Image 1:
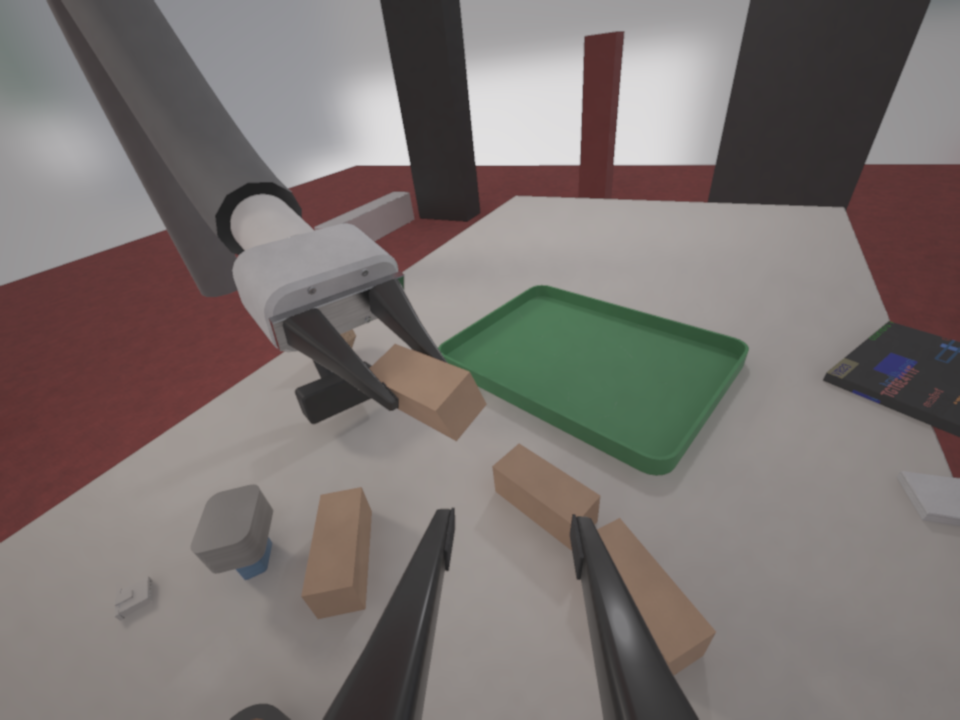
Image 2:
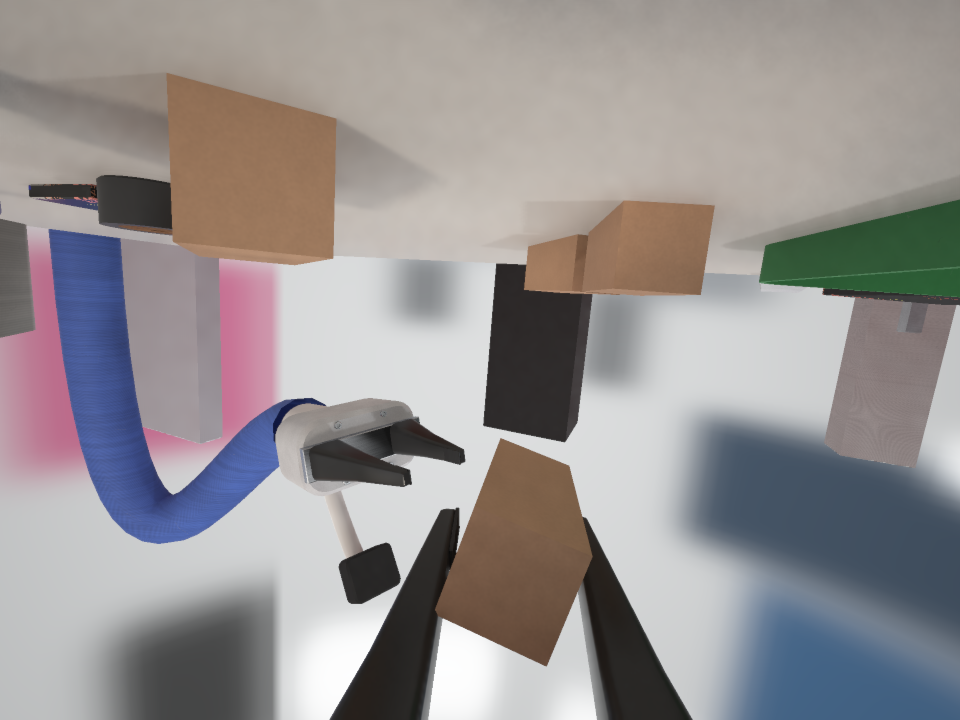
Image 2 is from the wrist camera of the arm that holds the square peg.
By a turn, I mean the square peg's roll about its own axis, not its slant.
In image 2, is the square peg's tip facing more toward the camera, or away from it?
away
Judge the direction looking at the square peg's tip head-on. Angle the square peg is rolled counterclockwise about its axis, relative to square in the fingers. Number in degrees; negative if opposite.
19
